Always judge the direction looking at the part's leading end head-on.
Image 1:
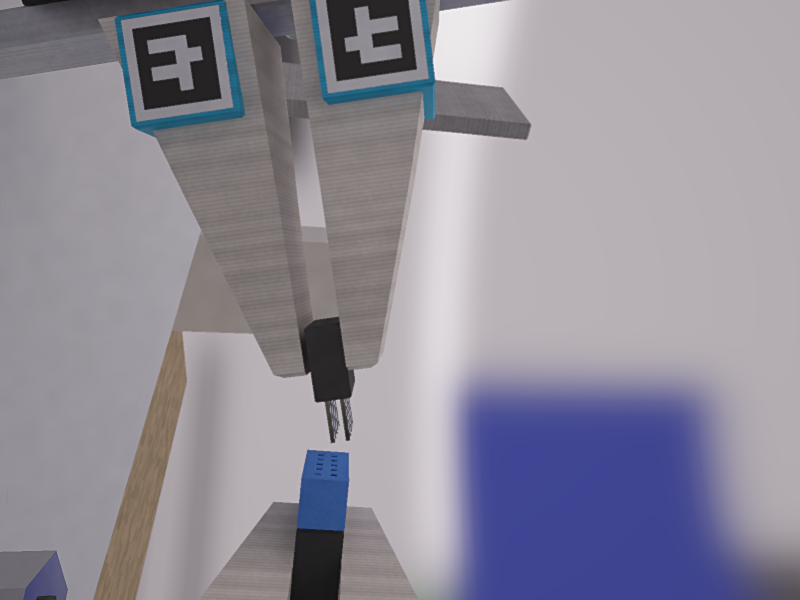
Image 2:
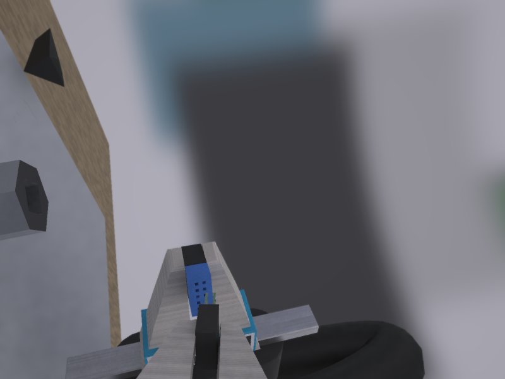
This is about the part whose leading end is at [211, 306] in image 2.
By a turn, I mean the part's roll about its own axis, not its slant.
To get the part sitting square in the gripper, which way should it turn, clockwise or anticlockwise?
anticlockwise
